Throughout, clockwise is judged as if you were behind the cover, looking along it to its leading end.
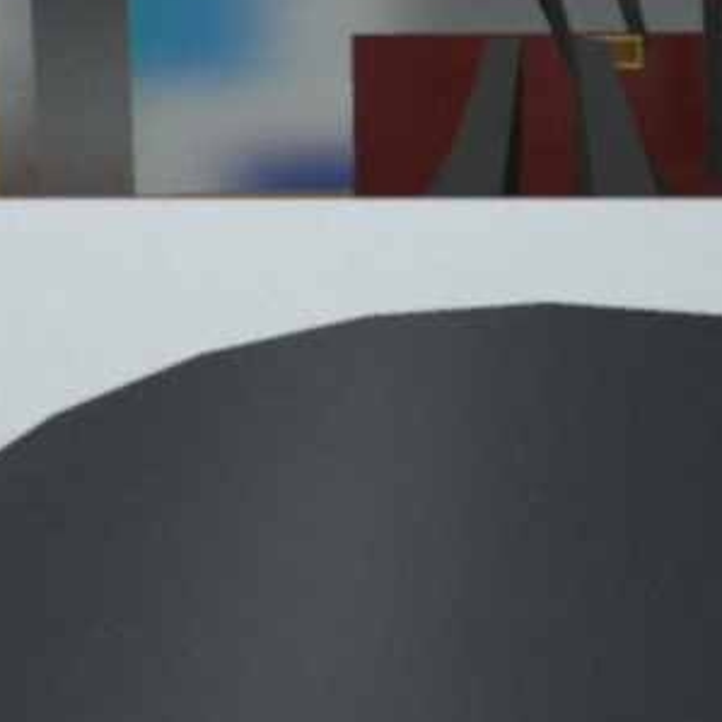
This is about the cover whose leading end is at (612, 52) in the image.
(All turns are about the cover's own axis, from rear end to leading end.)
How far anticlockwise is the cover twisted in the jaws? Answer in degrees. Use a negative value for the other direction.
+16.7
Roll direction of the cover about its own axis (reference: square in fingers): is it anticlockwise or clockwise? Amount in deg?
Anticlockwise, 16.7 degrees
